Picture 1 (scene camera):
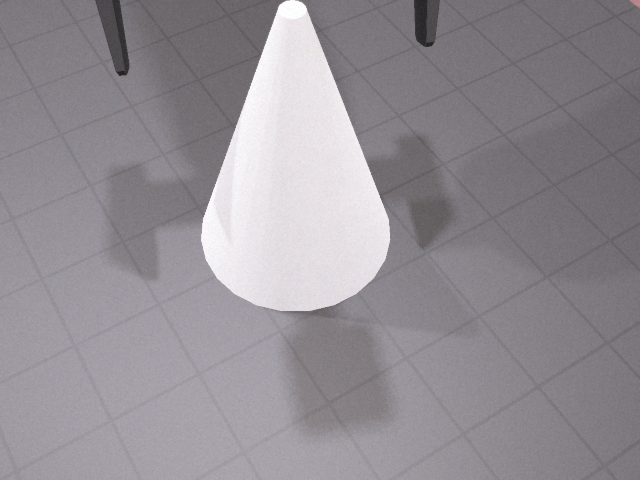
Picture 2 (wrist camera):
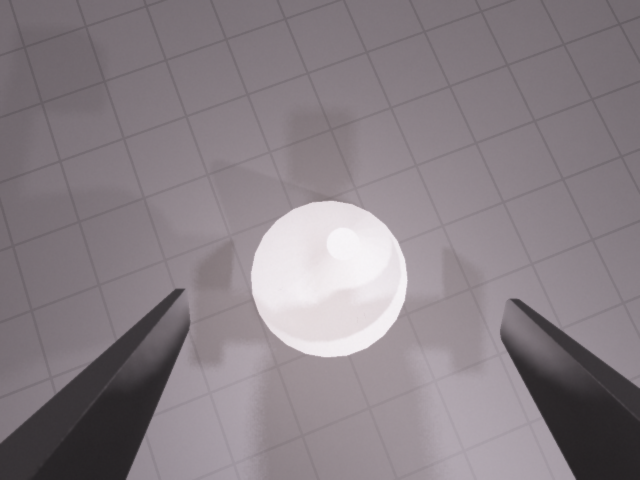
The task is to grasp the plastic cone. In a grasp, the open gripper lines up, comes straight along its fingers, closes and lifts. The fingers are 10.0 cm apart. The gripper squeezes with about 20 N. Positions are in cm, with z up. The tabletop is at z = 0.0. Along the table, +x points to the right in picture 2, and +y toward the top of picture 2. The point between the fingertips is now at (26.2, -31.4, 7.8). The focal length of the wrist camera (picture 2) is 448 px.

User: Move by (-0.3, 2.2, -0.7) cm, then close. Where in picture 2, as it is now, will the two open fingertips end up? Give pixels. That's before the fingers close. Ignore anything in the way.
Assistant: (189, 241) and (481, 250)

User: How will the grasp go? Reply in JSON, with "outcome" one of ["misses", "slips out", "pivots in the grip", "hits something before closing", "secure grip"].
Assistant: {"outcome": "secure grip"}

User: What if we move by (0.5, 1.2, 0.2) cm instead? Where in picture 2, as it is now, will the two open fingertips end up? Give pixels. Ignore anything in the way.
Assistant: (204, 269) and (517, 279)

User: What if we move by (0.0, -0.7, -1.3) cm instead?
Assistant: (198, 326) and (488, 335)

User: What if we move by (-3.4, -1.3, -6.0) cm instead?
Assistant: (148, 338) and (373, 345)
